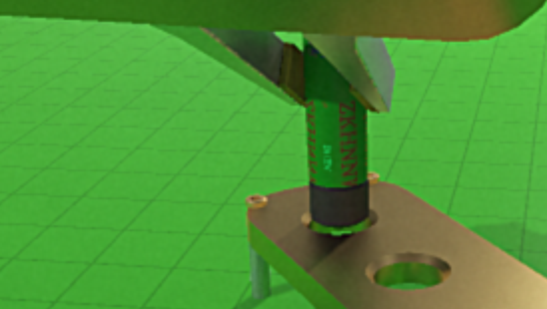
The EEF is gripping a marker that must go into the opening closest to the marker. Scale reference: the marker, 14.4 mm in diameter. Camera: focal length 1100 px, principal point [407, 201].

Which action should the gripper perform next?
It's lined up and straight, so push it straight in.

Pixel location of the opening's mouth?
[339, 218]

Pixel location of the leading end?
[339, 217]

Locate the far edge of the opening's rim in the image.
[339, 206]

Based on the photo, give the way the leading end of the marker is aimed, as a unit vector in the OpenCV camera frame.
[0.01, 0.93, 0.38]

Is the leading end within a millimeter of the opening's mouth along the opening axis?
Yes

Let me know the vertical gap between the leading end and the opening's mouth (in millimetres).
0 mm

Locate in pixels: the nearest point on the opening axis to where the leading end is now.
[339, 217]
